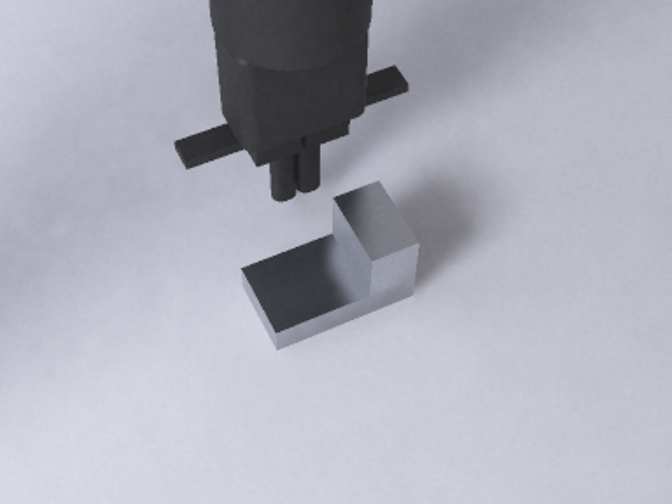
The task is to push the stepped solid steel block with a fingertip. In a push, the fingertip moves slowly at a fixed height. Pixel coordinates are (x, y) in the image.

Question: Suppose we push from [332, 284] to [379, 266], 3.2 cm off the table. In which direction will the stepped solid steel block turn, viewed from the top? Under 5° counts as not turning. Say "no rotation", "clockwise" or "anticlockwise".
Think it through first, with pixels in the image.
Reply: In the image, it goes mostly right.
The center of mass is at [345, 265]. Projected to the push's height, it's at [345, 246].
The push's line passes below the center of mass.
Pushing right, below the center of mass, turns it counterclockwise.
Answer: anticlockwise
